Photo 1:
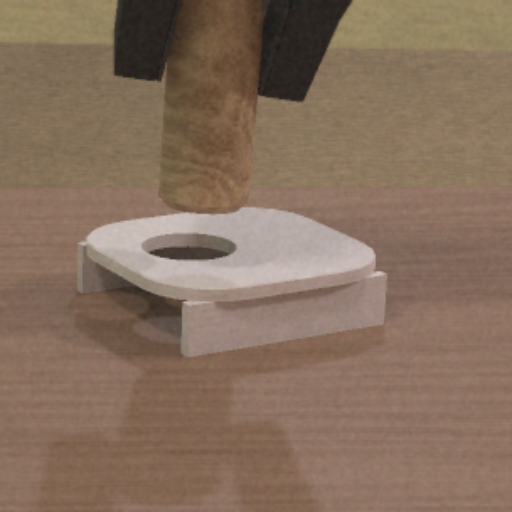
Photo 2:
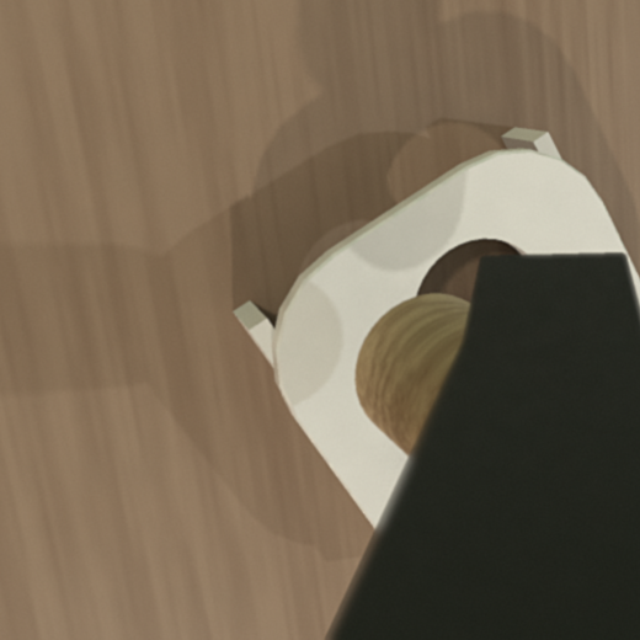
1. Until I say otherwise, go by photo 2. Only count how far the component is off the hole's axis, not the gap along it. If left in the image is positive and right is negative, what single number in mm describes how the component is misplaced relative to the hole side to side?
+15.3 mm
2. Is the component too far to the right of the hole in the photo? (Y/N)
N
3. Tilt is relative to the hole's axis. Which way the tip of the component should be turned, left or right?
It should be turned to the right.
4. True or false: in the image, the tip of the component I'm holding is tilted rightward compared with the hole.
False
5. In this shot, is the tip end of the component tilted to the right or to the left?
It's tilted to the left.
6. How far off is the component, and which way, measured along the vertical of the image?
2.5 mm toward the bottom
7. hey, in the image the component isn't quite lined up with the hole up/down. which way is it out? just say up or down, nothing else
down
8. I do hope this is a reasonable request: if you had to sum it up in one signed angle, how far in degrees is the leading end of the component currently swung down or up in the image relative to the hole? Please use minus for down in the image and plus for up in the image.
+2.4°
